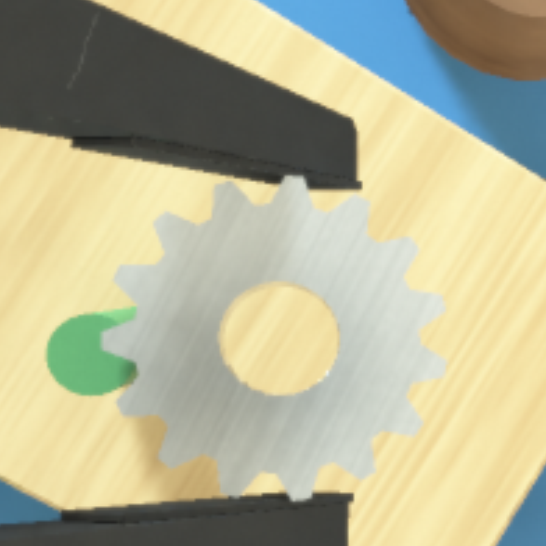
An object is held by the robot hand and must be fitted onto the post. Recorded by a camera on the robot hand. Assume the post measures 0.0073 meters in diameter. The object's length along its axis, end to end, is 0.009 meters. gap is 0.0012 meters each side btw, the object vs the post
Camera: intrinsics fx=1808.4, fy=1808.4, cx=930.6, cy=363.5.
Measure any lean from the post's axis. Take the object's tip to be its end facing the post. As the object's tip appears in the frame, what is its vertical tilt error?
Tip tilted down
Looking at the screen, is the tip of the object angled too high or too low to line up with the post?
Too low
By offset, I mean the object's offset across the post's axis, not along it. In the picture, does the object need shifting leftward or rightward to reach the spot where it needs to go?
It needs shifting leftward.
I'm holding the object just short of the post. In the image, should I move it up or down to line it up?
down
